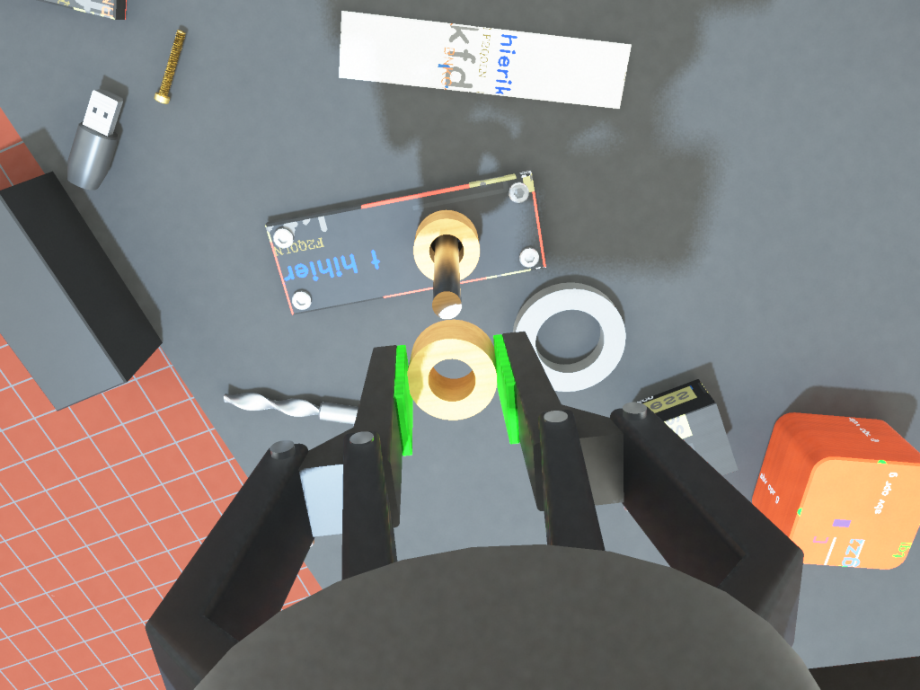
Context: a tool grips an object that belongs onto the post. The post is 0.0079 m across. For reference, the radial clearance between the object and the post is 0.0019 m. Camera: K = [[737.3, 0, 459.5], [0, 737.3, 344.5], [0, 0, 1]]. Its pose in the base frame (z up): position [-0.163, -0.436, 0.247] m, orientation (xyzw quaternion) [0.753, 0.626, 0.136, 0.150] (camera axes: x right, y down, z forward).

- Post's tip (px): (446, 305)
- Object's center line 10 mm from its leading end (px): (452, 375)
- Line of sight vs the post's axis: 20°
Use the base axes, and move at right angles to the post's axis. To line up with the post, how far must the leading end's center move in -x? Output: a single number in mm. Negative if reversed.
+10.8
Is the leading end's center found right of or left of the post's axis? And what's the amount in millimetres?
Right, 1.6 mm
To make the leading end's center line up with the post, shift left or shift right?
Left
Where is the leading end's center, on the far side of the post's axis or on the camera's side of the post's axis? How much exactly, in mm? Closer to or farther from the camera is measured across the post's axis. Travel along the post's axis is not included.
Far side, 10.7 mm
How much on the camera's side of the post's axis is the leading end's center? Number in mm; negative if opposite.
-10.7
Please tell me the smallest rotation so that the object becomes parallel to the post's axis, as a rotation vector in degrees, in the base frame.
[-2, 0, 0]
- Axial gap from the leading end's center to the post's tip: 11.3 mm
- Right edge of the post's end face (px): (461, 305)
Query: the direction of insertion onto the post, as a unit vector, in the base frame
[0.00, 0.00, -1.00]
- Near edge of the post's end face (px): (446, 291)
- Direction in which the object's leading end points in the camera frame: [0.03, -0.40, 0.92]
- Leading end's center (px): (453, 358)
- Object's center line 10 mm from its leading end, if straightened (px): (454, 375)
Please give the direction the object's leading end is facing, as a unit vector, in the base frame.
[0.01, 0.04, -1.00]
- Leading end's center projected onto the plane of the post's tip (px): (453, 341)
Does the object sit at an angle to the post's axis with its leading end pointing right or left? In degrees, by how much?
Right, 2°
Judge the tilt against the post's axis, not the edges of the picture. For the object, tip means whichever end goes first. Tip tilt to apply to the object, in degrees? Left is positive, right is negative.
+2°
